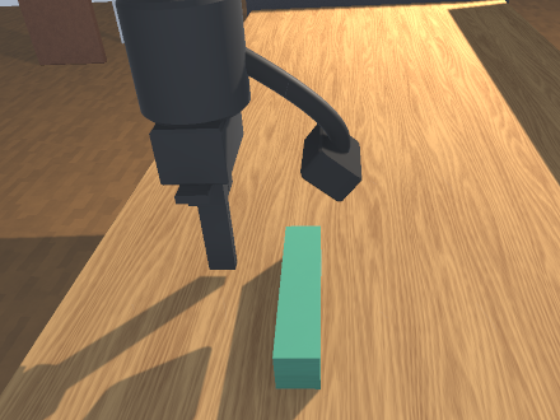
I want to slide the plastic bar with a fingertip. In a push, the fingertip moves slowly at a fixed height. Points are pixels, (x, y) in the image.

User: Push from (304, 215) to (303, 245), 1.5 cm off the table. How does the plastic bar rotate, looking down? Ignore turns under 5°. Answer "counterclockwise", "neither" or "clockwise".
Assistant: neither
